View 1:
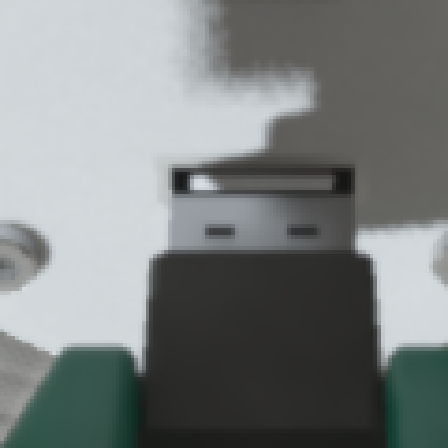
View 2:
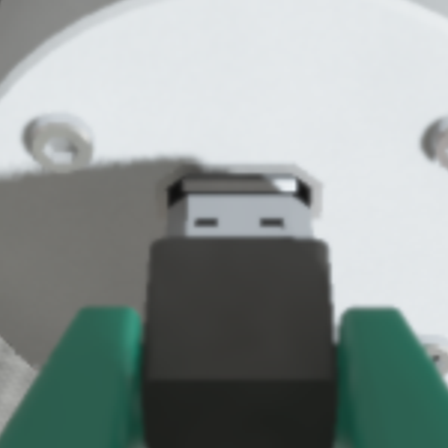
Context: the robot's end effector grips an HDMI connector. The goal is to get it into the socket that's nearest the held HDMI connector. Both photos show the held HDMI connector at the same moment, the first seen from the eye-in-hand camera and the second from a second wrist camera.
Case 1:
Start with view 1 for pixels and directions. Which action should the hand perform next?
It's lined up and straight, so slide it straight in.
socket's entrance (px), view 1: [262, 190]
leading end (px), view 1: [262, 217]
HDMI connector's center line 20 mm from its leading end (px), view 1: [262, 408]
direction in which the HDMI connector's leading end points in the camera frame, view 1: [0.00, -0.72, 0.69]
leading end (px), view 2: [239, 211]
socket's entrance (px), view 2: [239, 191]
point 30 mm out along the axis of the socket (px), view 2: [239, 425]
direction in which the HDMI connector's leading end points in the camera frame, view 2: [0.00, -0.72, 0.70]
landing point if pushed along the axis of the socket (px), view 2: [239, 190]
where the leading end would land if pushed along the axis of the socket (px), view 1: [262, 191]
